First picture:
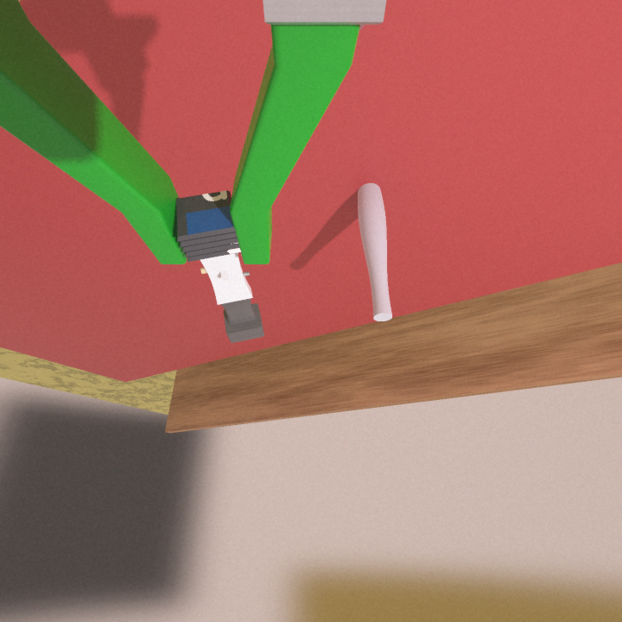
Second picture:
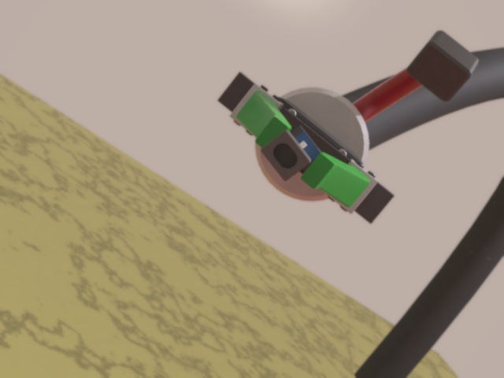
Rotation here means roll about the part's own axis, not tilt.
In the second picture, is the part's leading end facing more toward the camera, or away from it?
Toward
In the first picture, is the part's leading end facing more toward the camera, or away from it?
Away
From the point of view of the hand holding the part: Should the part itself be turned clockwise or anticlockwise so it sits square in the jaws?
Clockwise
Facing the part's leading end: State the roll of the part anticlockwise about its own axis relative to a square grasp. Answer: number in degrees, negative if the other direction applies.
-13
